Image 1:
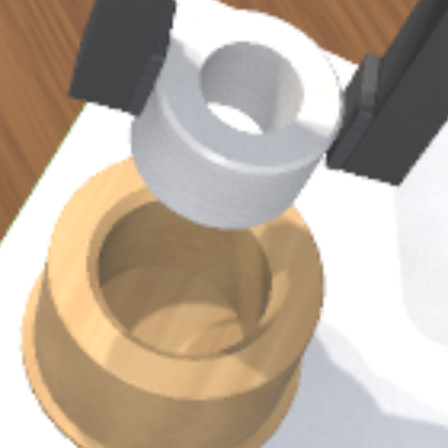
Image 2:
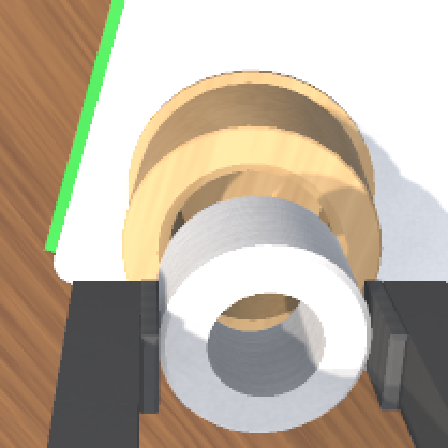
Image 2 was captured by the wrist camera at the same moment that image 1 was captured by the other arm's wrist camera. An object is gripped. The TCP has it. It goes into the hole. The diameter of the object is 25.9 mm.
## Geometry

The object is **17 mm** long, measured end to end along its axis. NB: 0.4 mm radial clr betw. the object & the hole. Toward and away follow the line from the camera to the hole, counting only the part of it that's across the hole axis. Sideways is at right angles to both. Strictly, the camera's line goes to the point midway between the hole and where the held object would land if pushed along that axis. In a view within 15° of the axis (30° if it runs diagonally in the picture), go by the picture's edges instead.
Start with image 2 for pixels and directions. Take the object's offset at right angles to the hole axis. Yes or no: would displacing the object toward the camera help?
No

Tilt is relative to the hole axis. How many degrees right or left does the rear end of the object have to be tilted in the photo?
5° left.

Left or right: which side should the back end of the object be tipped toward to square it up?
Left
